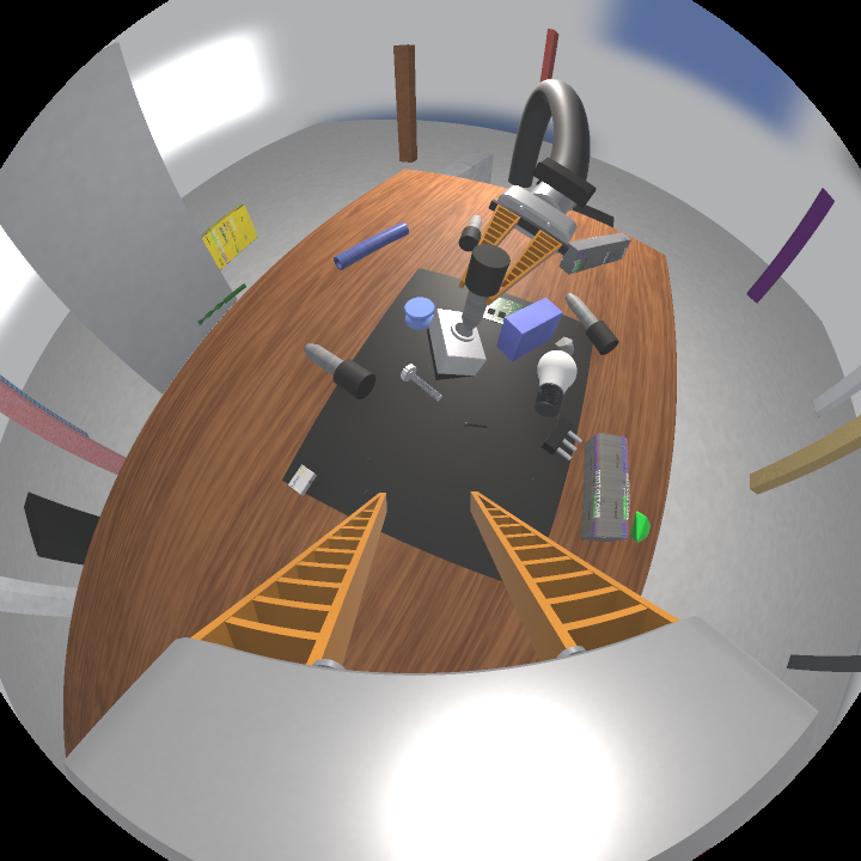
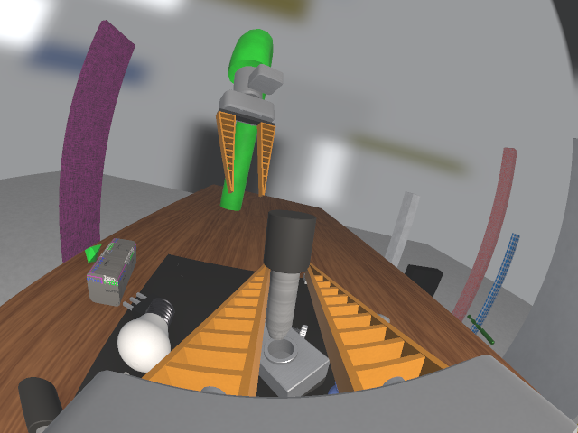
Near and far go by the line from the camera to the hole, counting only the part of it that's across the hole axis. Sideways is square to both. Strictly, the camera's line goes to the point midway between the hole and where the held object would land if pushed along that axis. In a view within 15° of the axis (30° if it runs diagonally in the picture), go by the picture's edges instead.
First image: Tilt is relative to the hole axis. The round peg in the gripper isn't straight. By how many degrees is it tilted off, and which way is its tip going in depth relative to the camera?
12.2°, tip away from the camera

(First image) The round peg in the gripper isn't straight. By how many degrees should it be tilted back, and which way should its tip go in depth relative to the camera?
12.2°, tip toward the camera

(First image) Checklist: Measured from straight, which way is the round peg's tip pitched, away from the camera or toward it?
The tip is pitched 12.2° away from the camera.

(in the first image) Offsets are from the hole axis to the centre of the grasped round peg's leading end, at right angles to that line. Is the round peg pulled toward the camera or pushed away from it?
pulled

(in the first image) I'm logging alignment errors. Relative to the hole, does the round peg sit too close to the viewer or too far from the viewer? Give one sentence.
It sits too close to the viewer.

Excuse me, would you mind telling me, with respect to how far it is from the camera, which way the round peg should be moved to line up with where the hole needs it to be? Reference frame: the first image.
Farther from the camera

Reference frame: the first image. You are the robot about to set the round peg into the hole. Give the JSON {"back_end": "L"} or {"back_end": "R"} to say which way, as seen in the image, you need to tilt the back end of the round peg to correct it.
{"back_end": "R"}

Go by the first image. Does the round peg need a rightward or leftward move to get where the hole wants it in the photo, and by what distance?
Leftward, 2 mm
